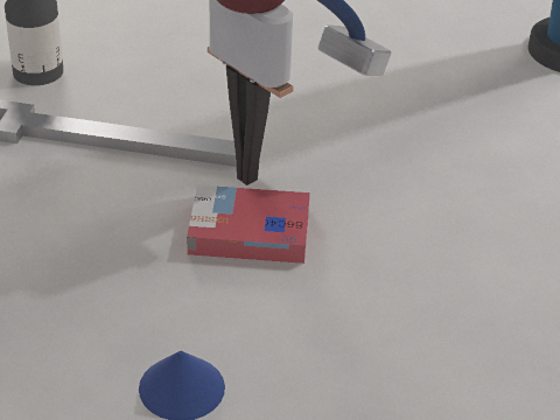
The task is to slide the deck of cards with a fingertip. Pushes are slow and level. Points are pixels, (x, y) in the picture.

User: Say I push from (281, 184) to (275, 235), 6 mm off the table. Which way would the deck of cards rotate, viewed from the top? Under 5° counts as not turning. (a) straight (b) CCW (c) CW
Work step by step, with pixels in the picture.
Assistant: In the picture, it goes mostly down.
The center of mass is at (249, 223).
The push's line passes right of the center of mass.
Pushing down, right of the center of mass, turns it clockwise.
Answer: c
